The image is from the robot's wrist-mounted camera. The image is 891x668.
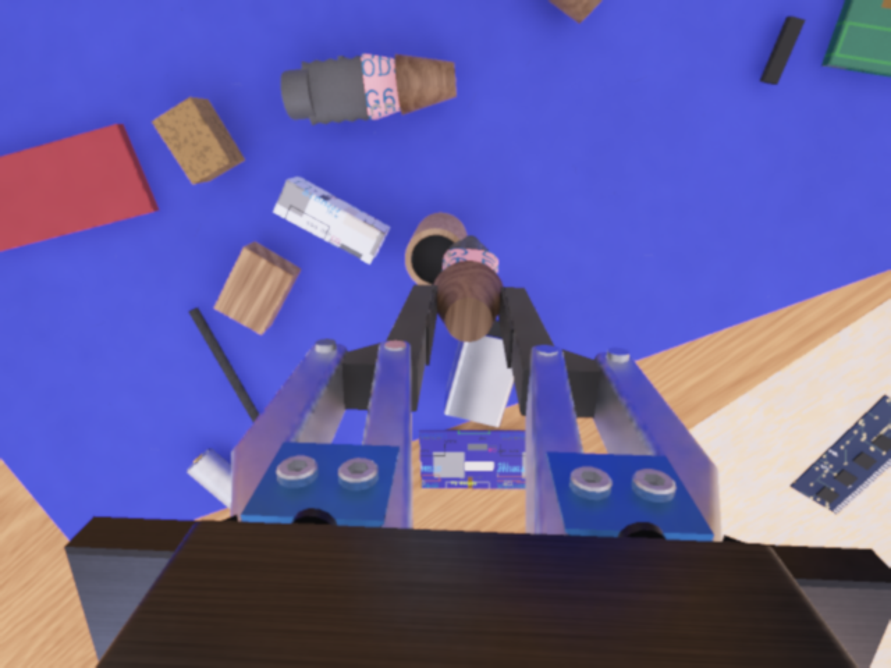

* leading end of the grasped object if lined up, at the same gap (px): (436, 260)
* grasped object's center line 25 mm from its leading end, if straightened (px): (468, 277)
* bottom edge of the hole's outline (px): (436, 284)
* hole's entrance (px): (436, 260)
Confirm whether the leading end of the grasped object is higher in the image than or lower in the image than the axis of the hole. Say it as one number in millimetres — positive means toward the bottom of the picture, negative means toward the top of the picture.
0.9
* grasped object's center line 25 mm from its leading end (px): (468, 277)
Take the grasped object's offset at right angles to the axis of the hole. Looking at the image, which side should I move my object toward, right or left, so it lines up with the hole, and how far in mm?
Left, 13.6 mm
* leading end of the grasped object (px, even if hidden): (467, 262)
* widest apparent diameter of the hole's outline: 51 px
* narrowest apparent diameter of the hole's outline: 50 px
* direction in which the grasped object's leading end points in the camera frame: [0.04, -0.36, 0.93]
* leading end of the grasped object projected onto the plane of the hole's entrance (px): (467, 262)
